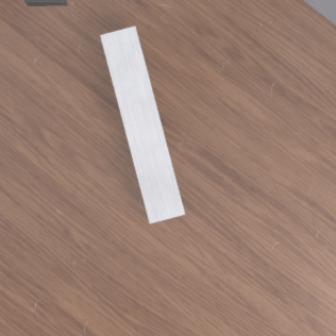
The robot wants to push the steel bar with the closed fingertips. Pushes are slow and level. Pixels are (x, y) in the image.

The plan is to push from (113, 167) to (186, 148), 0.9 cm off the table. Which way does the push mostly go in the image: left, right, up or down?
right

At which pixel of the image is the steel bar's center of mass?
(143, 125)

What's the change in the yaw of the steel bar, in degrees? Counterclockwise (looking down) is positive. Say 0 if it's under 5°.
32
